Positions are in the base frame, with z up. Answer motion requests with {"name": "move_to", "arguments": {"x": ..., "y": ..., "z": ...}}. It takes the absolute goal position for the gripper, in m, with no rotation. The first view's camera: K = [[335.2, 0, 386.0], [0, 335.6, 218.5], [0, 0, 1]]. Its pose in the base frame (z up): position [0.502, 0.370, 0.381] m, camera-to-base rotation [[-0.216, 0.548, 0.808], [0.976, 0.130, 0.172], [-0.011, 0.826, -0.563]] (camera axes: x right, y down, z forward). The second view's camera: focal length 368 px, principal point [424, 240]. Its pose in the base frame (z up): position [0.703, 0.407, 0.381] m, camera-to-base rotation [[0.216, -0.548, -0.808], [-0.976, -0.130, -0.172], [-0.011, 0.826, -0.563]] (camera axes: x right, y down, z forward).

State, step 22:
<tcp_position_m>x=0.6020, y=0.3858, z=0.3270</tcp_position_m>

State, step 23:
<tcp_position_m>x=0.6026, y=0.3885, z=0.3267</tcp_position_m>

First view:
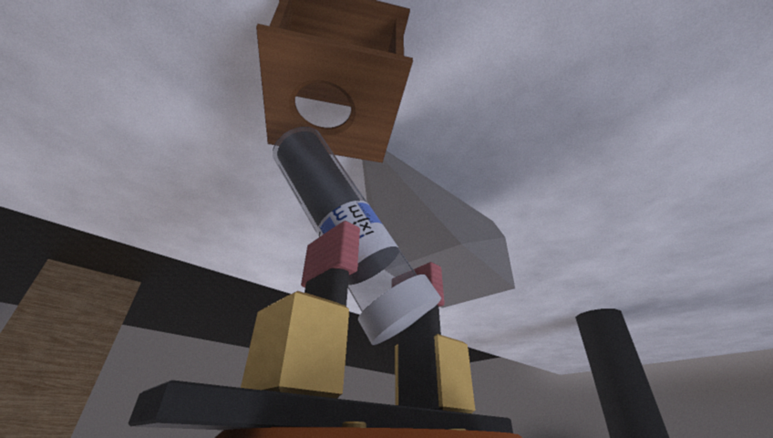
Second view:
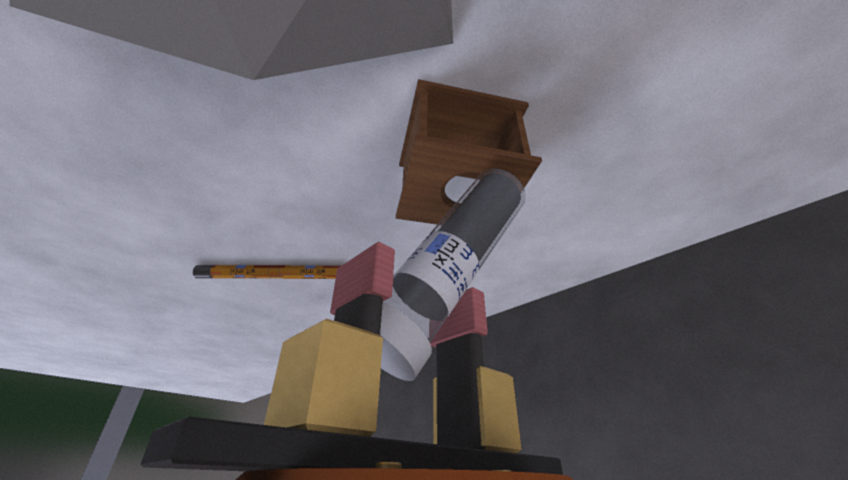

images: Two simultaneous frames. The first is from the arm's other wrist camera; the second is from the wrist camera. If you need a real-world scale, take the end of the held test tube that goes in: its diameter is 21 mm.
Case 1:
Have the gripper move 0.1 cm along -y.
{"name": "move_to", "arguments": {"x": 0.6026, "y": 0.3875, "z": 0.3267}}
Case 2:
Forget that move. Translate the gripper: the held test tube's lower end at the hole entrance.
{"name": "move_to", "arguments": {"x": 0.5894, "y": 0.3969, "z": 0.3183}}
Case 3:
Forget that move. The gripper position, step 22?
x=0.6020, y=0.3858, z=0.3270
